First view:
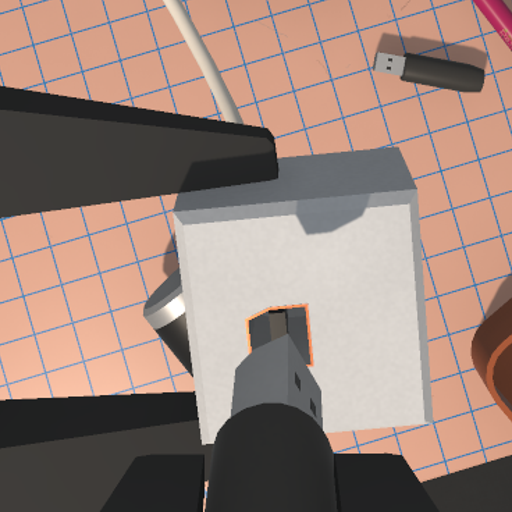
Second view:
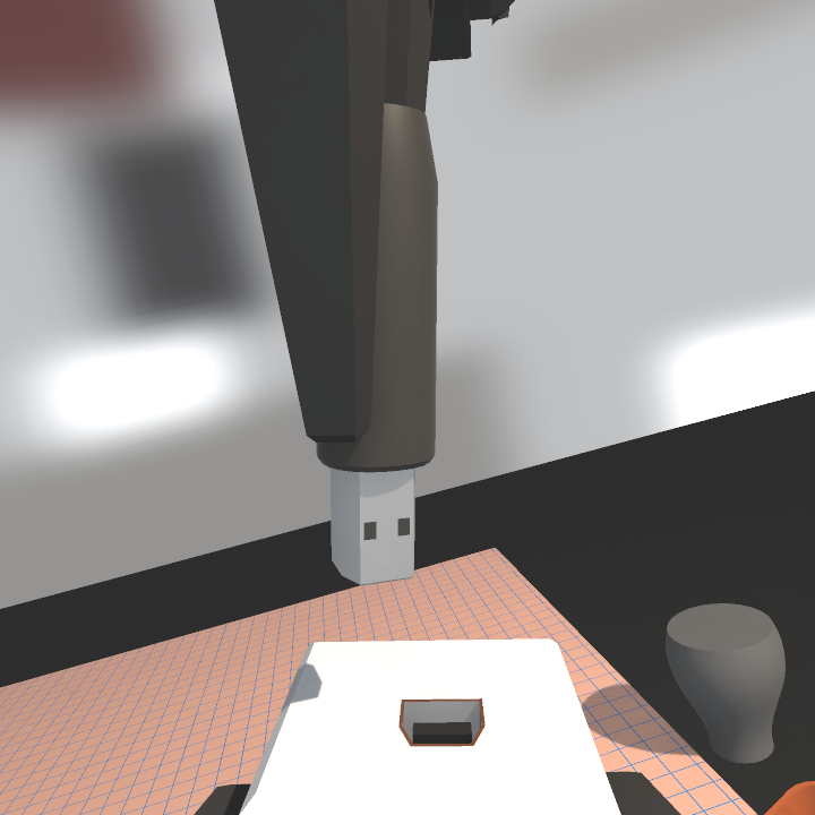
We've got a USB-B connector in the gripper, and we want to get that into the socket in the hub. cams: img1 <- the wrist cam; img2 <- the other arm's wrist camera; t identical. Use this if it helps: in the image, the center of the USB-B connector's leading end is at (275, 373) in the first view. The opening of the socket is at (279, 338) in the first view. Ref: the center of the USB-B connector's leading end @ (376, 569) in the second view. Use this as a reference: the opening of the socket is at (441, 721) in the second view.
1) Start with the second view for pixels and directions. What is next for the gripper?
Twist the USB-B connector 22° clockwise, as seen from its tail end. Shift the USB-B connector 6.5 mm right. Then slide it straight in.

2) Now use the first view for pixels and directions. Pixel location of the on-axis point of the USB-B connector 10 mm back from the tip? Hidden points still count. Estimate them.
(274, 437)

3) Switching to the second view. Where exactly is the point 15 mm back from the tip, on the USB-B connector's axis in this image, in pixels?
(376, 430)

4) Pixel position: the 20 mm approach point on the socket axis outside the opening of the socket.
(437, 544)

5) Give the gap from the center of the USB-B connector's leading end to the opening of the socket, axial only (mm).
17.3 mm

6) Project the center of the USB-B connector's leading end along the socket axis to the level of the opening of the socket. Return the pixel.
(382, 721)

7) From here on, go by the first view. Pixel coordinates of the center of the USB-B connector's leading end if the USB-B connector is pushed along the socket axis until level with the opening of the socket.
(274, 293)

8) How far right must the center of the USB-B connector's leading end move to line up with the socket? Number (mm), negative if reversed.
0.5
